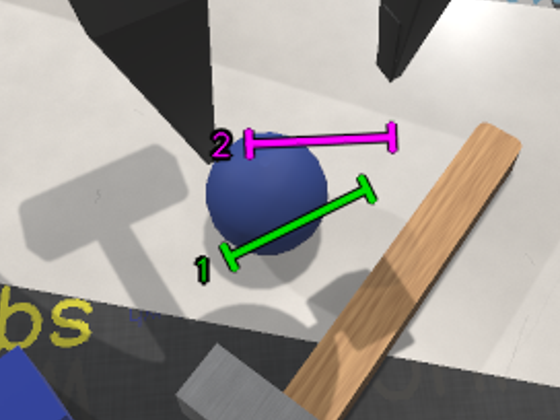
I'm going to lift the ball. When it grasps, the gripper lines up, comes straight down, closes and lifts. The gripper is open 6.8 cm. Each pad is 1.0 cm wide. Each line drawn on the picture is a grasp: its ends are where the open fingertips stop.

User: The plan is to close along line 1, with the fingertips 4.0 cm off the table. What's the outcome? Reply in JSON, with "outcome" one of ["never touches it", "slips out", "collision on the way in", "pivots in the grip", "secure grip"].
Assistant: {"outcome": "slips out"}
